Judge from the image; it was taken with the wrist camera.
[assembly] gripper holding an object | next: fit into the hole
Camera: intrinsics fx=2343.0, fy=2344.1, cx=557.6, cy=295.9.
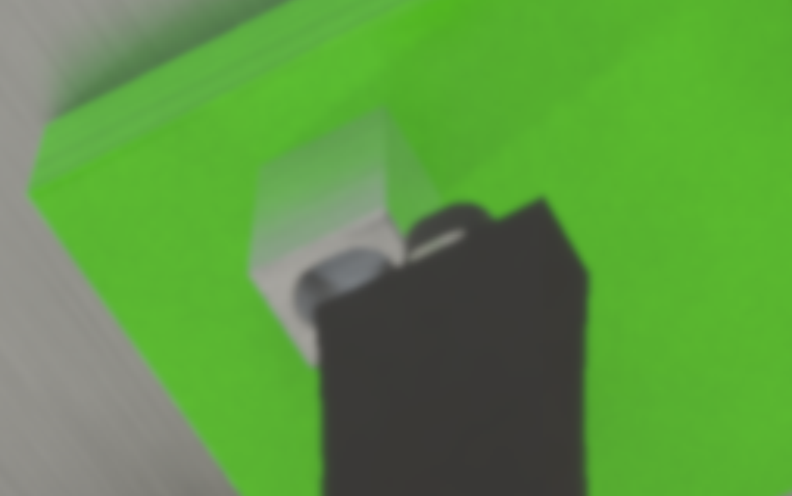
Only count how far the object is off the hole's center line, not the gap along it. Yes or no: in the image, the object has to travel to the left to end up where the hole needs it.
Yes
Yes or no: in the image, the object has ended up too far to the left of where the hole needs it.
No
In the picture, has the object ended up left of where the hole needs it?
No
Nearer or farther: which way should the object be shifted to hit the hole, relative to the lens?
Farther
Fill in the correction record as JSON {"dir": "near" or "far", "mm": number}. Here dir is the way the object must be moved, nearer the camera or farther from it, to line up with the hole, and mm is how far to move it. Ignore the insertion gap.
{"dir": "far", "mm": 6}
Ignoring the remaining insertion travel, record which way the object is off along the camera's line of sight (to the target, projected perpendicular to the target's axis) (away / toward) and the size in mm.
Toward, 6 mm
